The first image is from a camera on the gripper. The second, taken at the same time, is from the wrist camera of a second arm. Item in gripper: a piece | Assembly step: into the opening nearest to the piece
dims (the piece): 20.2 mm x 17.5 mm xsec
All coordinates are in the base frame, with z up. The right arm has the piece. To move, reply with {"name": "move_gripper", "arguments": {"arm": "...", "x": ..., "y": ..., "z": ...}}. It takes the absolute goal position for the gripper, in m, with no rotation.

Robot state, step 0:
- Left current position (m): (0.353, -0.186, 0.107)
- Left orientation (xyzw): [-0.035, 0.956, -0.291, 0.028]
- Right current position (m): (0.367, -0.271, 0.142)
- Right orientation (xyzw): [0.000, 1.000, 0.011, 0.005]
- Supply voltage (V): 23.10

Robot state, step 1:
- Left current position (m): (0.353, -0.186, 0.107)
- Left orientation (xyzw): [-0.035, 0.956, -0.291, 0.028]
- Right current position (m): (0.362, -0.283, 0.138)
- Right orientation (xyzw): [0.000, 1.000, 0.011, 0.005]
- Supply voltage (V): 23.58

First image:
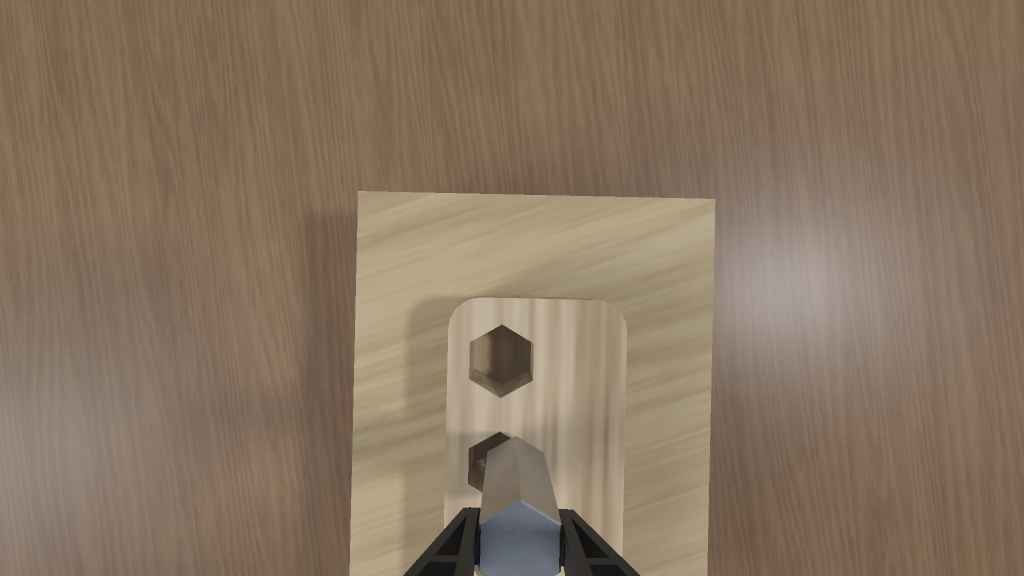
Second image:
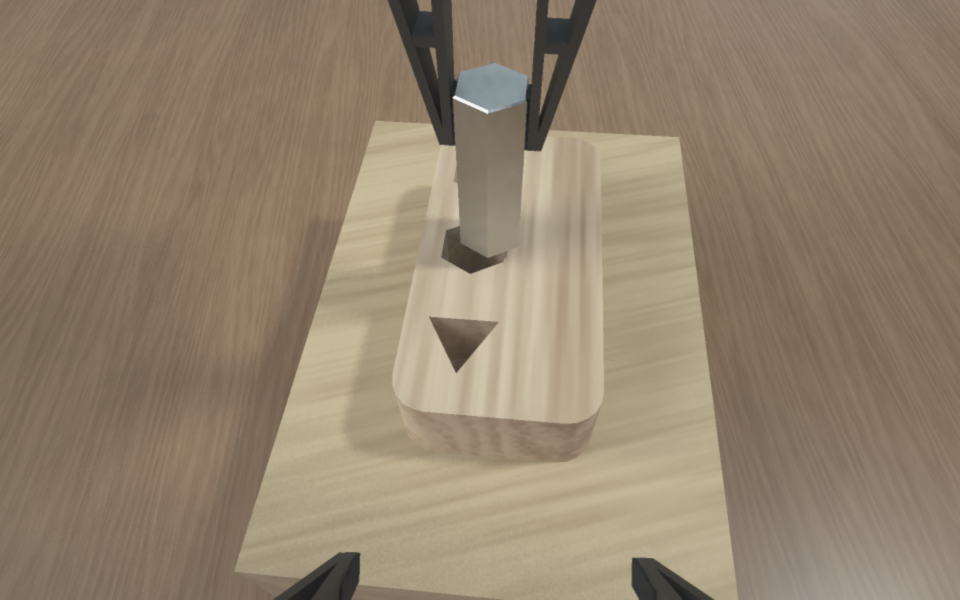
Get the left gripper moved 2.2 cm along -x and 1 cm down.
{"name": "move_gripper", "arguments": {"arm": "left", "x": 0.331, "y": -0.186, "z": 0.097}}

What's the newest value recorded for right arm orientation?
[0.000, 1.000, 0.011, 0.005]
